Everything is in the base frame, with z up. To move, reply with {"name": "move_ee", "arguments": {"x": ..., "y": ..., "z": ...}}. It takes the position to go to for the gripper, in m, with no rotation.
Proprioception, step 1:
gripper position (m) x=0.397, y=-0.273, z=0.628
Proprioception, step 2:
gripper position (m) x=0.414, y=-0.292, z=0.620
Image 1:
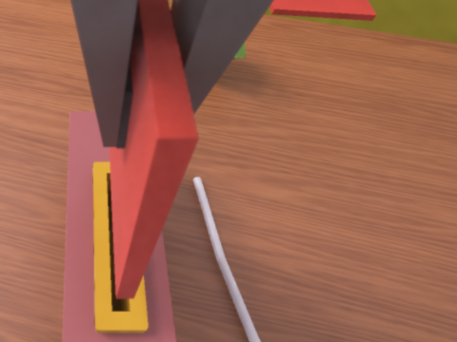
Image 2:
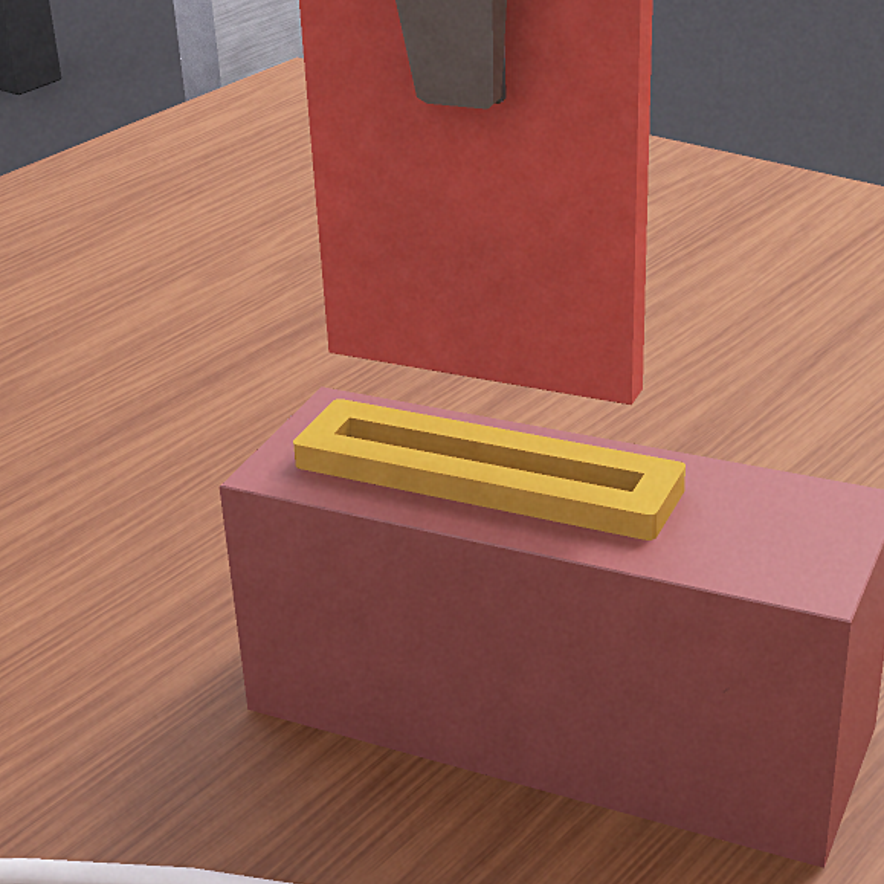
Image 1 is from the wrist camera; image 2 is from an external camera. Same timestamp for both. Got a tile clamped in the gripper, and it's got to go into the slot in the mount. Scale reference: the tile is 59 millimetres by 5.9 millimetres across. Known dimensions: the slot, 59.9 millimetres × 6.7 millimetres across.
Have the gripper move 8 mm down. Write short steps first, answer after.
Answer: Now at x=0.414, y=-0.292, z=0.620
Move by x=0.000, y=0.000, z=-0.008
x: 0.414 + 0.000 = 0.414
y: -0.292 + 0.000 = -0.292
z: 0.620 - 0.008 = 0.612
Answer: {"name": "move_ee", "arguments": {"x": 0.414, "y": -0.292, "z": 0.612}}

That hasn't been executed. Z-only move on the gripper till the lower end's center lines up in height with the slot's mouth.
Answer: {"name": "move_ee", "arguments": {"x": 0.414, "y": -0.292, "z": 0.603}}

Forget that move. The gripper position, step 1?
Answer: x=0.397, y=-0.273, z=0.628
